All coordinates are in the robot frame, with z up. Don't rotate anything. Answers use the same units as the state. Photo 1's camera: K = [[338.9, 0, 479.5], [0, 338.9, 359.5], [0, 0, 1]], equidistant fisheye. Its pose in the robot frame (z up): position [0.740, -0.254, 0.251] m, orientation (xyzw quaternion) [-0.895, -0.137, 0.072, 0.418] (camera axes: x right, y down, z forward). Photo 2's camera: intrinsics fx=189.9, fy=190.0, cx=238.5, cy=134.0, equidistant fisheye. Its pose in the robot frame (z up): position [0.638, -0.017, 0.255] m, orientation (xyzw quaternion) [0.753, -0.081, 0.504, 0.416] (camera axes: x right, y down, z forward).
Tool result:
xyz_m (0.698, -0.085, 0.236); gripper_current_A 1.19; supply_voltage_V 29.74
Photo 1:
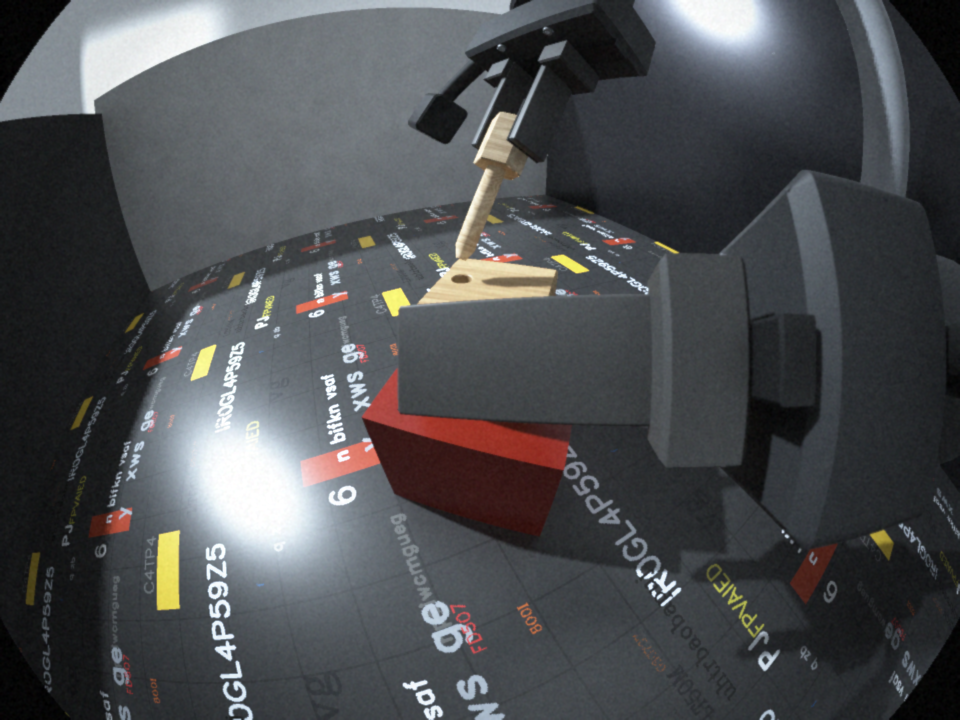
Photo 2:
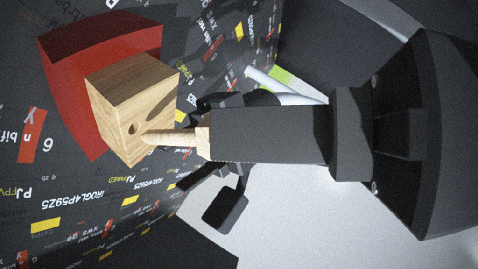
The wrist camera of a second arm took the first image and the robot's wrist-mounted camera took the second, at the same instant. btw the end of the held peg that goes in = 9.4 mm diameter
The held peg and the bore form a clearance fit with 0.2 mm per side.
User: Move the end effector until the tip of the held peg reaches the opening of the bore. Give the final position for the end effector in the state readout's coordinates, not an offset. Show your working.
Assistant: Now at (0.698, -0.085, 0.236)
Move by (0.000, 0.000, -0.010)
x: 0.698 + 0.000 = 0.698
y: -0.085 + 0.000 = -0.085
z: 0.236 - 0.010 = 0.226
Answer: (0.698, -0.085, 0.226)
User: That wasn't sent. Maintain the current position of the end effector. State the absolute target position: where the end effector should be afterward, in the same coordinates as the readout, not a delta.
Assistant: (0.698, -0.085, 0.236)
